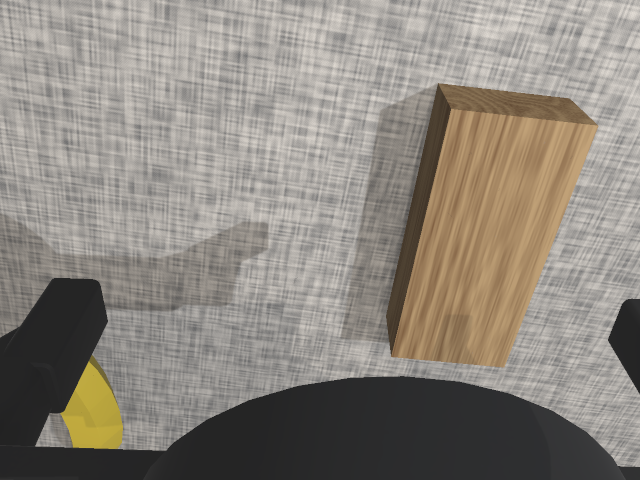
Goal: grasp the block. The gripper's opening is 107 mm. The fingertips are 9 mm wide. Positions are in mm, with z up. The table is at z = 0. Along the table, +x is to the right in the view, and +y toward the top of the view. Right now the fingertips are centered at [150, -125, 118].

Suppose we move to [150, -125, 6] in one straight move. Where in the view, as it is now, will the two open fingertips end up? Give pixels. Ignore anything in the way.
[202, 113] and [489, 124]

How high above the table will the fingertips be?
6 mm

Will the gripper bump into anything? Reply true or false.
true

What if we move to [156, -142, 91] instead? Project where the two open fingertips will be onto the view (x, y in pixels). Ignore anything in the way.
[170, 290] and [574, 304]

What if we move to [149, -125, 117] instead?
[100, 297] and [605, 316]
